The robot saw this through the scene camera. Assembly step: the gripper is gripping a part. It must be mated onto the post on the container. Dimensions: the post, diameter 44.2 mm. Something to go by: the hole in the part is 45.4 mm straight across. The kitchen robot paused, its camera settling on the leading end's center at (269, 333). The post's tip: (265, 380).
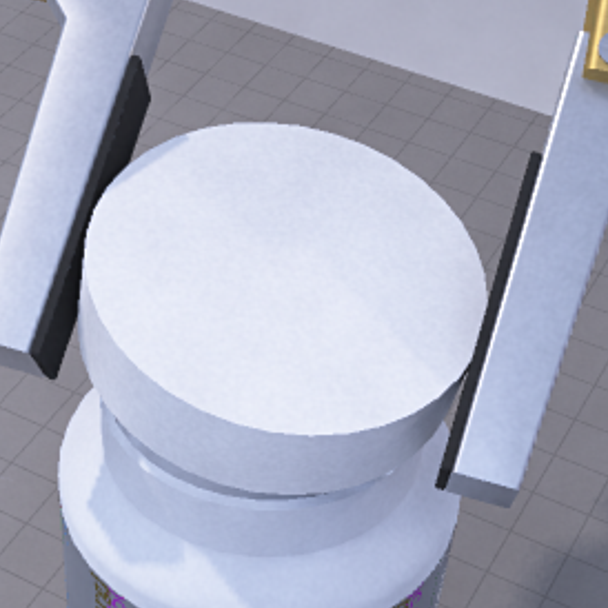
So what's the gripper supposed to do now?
Tilt the part's tail end 7.3 degrees left and 7.9 degrees to the far side, pivoting on its leading end. Then push it straight on.
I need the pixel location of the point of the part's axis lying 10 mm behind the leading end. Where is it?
(283, 283)
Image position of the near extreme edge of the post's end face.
(256, 499)
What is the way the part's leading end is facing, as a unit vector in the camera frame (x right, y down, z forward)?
[-0.11, 0.55, 0.83]
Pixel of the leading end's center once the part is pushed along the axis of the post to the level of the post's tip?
(266, 379)
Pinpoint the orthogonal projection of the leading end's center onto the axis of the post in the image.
(268, 334)
